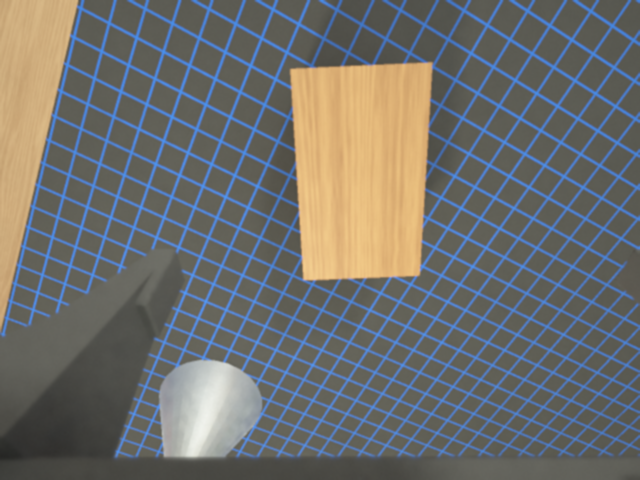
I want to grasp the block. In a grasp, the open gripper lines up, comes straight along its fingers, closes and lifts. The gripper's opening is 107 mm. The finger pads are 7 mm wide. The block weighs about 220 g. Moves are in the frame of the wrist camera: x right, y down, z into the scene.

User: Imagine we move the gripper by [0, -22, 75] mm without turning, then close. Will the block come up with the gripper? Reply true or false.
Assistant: false

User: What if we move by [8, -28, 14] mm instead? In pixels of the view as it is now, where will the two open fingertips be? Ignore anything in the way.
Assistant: [229, 161] and [609, 161]

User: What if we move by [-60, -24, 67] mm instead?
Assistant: [103, 199] and [352, 199]

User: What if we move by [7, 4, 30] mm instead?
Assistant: [238, 270] and [566, 270]

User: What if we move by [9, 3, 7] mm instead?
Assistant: [228, 273] and [635, 273]
